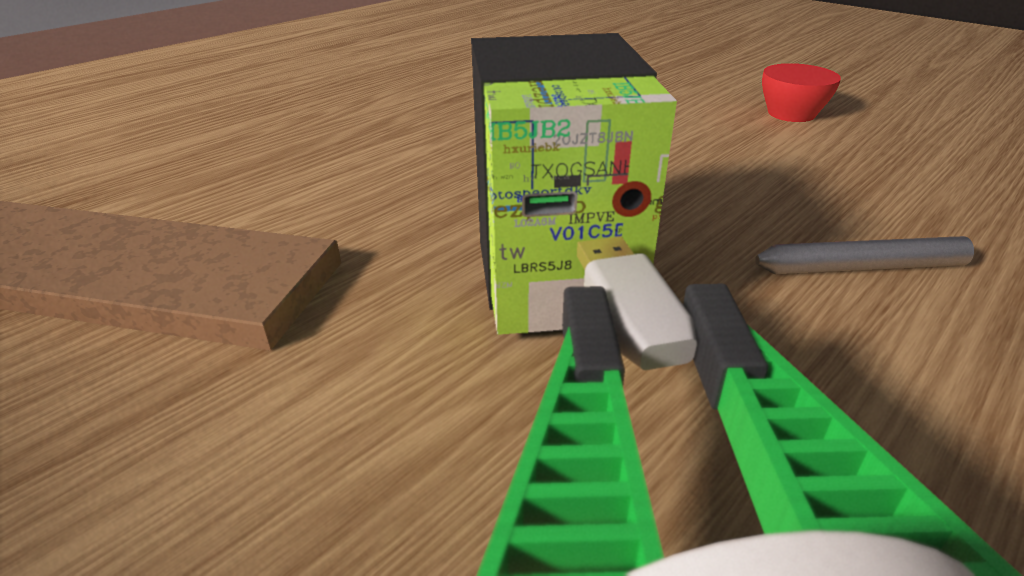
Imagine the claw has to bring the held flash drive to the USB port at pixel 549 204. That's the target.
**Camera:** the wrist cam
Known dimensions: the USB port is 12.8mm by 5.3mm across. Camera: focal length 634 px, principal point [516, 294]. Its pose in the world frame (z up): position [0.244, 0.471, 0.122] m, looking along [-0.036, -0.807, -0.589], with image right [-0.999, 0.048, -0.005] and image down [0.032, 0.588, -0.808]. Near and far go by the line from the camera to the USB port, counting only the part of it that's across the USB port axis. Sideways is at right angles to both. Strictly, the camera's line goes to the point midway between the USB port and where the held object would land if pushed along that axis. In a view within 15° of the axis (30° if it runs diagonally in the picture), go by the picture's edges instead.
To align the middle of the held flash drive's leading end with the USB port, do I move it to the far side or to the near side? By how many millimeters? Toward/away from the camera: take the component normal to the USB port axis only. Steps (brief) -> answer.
Leading end at [599, 245], USB port at [549, 204]
Gap along the axis ≈ 3.9 mm
Pushed straight in, it lands at [595, 238]
Its miss has a component of 48.3 px to the far side
Scale that way ≈ 3.32 px/mm
Offset = 48.3 / 3.32 = 14.5 mm
Answer: 14.5 mm to the near side

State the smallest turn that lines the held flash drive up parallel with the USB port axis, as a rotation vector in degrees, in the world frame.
[1, 0, -7]

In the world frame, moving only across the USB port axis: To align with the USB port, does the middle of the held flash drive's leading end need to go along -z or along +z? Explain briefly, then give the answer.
Move right ≈ -7.9 mm, along [-0.93, -0.07, 0.36]
Move to the far side ≈ -14.6 mm, along [-0.36, -0.03, -0.93]
z: -7.9 × 0.36 + -14.6 × -0.93 = 10.7 mm
Answer: +z

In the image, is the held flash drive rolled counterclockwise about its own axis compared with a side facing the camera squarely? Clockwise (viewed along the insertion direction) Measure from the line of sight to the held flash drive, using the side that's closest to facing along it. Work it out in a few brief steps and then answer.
Across its leading end, its midline runs from [576, 248] to [620, 242]
Square to the camera, that would run from [579, 258] to [619, 233]
So it's rolled about 31° clockwise
Answer: no

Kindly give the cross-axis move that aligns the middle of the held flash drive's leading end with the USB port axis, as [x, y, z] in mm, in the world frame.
[12.5, 0.9, 10.8]

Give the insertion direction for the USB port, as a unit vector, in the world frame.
[0.07, -1.00, 0.00]

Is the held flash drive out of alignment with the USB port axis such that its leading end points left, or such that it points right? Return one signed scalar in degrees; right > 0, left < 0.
-6

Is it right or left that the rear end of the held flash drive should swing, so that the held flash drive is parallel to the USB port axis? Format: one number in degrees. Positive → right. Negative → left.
-6

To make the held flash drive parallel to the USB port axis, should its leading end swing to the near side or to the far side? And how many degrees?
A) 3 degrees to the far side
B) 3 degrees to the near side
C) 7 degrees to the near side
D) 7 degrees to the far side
A

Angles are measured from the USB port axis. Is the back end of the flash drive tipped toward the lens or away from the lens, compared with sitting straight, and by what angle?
Away from the lens, 3°
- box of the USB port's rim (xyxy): [524, 193, 575, 215]
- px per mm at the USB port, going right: 4.0
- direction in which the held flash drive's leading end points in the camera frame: [-0.23, -0.58, 0.78]
